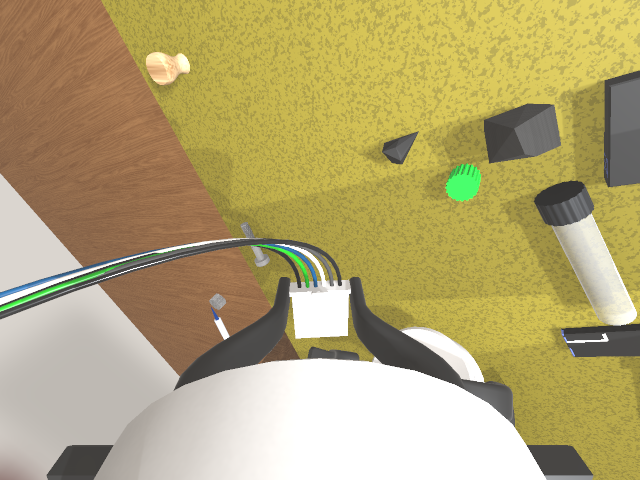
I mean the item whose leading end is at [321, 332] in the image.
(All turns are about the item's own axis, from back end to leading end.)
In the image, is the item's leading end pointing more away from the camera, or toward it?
Away
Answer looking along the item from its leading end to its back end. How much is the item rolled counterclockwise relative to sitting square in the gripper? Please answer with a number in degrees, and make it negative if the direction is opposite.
-2
